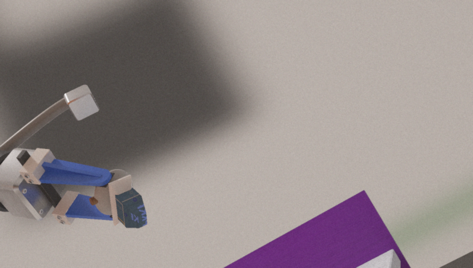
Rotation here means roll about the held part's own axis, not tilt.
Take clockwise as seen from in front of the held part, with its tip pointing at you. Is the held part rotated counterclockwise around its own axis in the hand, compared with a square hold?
no
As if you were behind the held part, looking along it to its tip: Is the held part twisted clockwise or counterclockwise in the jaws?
counterclockwise
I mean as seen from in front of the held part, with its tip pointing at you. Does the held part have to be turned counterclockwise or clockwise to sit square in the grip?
counterclockwise
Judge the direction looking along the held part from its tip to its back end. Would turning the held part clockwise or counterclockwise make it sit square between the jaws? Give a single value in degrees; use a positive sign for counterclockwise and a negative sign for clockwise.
19
